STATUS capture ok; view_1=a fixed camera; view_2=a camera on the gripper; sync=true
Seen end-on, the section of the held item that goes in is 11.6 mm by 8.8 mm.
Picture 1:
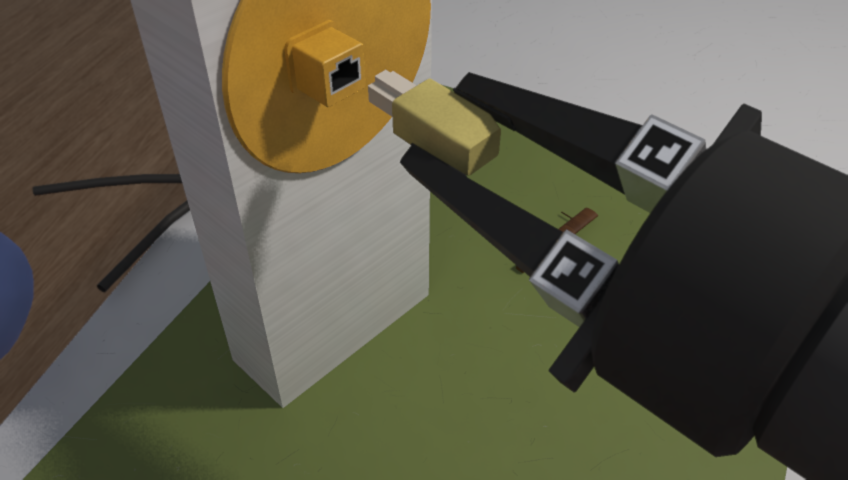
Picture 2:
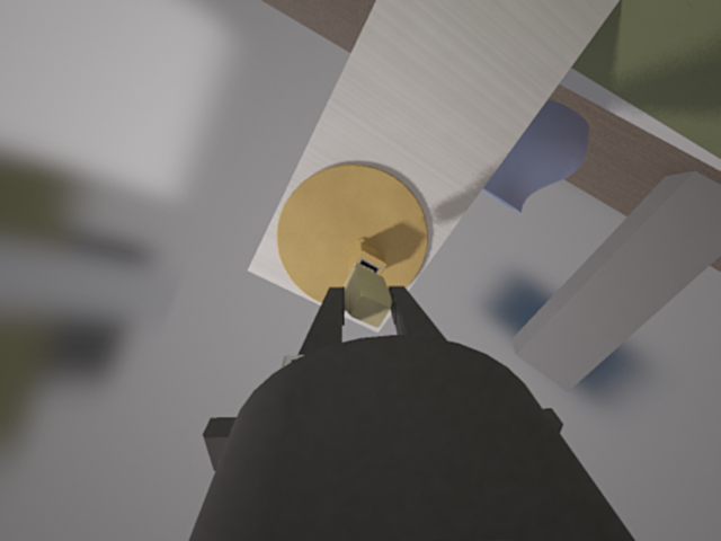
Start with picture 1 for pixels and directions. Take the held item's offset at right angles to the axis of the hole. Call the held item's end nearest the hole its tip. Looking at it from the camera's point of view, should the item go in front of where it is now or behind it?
front

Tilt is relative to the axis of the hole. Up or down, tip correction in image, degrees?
Down 2°

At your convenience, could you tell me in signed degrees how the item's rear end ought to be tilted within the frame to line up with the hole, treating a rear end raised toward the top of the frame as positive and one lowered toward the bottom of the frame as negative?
+2°

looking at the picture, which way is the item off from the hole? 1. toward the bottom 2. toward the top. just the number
2

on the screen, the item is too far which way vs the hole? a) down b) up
b
